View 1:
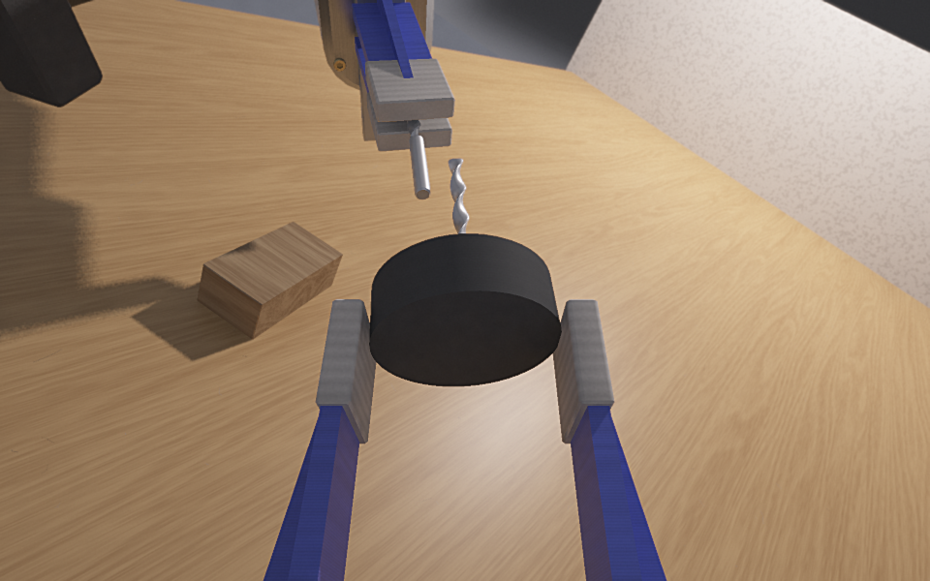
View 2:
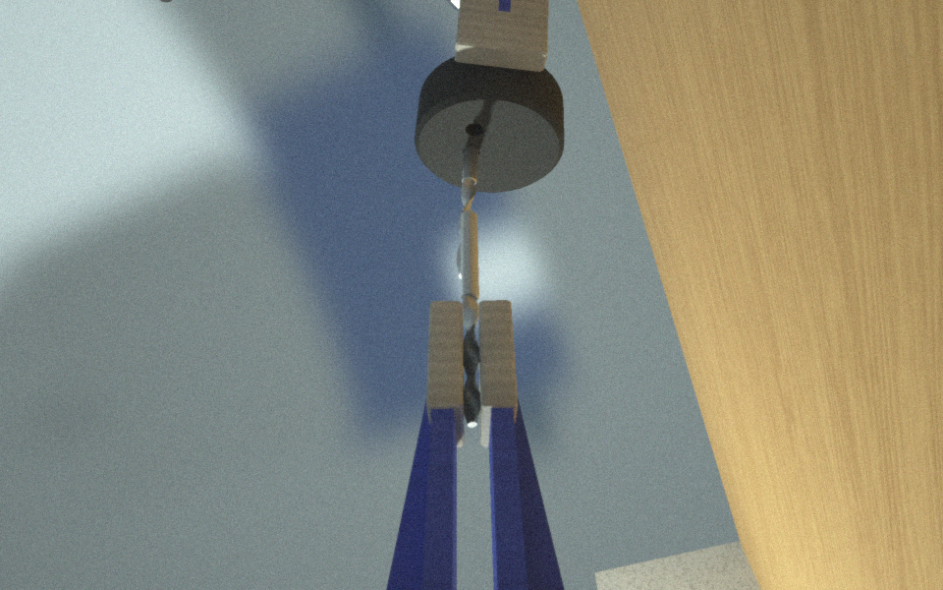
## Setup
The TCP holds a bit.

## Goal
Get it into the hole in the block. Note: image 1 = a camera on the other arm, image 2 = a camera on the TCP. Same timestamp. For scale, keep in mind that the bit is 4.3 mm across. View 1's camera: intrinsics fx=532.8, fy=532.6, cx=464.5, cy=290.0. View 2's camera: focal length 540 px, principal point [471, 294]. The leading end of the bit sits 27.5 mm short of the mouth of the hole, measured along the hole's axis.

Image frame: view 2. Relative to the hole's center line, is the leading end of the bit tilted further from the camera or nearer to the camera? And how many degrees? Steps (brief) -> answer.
If it were straight, the bit would be seen about 57° from end-on
It's seen about 54° from end-on
Its back end leans 57 - 54 = 3° nearer to the camera, so its leading end points further from the camera
Answer: further, 3 degrees
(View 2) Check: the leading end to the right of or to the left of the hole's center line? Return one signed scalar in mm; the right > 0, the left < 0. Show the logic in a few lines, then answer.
Leading end at [468, 214], hole at [474, 130]
Gap along the axis ≈ 27.5 mm
Pushed straight in, it lands at [474, 129]
Its miss has a component of 0.0 px to the left
Scale that way ≈ 3.64 px/mm
Offset = 0.0 / 3.64 = 0.0 mm
Answer: 0.0
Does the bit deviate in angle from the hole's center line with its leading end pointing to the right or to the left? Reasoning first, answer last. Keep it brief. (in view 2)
Leading end at [468, 214]
50 mm back along its center line: [472, 408]
If it were straight, that would be at [456, 411]
The difference has a component of 15.6 px to the right
At about 4.7 px/mm, that's 15.6 / 4.7 = 3.3 mm
Its back end leans asin(3.3 / 50) = 4° that way, so its leading end points to the left
Answer: left
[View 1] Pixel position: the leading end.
[422, 194]
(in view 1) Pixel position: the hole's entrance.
[426, 278]
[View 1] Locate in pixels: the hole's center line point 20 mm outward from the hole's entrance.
[423, 215]
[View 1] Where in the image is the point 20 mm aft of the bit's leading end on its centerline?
[417, 148]
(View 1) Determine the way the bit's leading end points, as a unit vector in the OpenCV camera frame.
[0.13, 0.77, -0.62]
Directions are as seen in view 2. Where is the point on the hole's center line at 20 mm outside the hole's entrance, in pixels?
[470, 190]
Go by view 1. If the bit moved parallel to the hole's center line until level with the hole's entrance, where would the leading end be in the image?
[426, 278]
